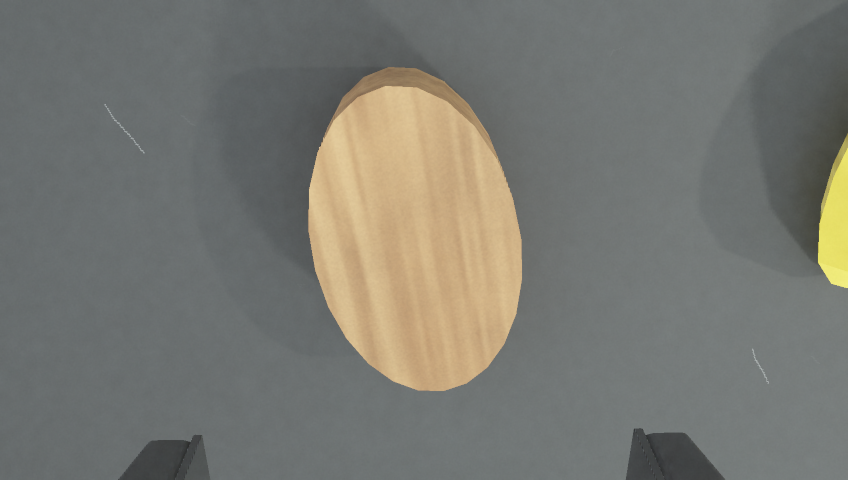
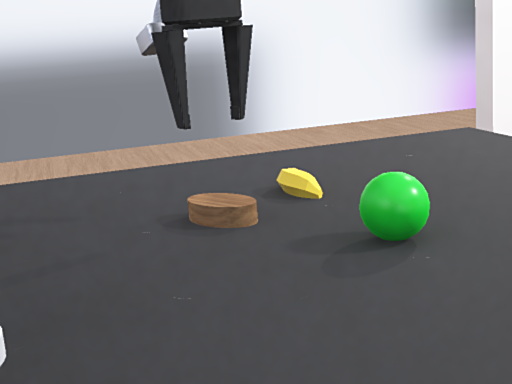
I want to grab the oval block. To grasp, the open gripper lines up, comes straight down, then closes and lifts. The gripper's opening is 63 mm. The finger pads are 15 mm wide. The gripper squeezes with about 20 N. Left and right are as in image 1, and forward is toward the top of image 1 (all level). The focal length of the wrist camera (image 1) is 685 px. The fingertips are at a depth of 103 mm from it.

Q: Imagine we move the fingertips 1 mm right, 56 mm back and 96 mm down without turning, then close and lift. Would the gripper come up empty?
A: Yes

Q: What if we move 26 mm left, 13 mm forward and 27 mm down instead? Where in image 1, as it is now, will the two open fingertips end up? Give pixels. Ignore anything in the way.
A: (93, 307) and (448, 302)
